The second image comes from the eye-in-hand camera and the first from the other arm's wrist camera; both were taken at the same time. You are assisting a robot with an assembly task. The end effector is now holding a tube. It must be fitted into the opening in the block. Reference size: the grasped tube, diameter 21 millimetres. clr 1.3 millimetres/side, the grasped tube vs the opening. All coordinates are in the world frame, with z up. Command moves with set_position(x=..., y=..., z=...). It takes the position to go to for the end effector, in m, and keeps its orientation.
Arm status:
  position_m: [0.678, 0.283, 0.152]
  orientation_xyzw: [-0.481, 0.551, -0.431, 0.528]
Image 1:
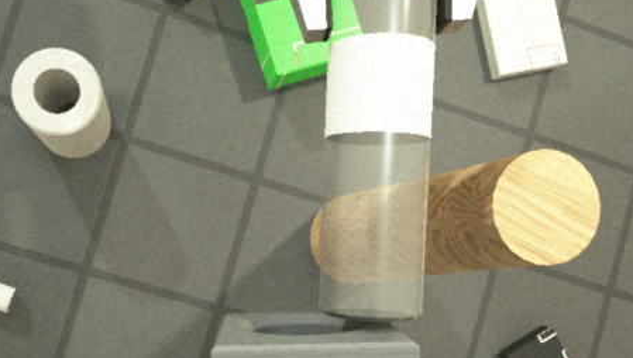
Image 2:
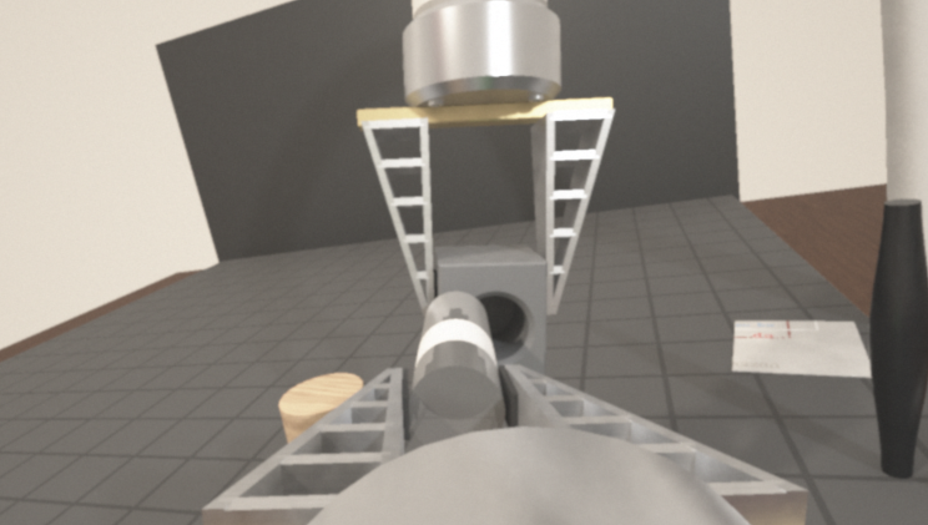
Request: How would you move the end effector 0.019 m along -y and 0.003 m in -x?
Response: set_position(x=0.675, y=0.264, z=0.152)
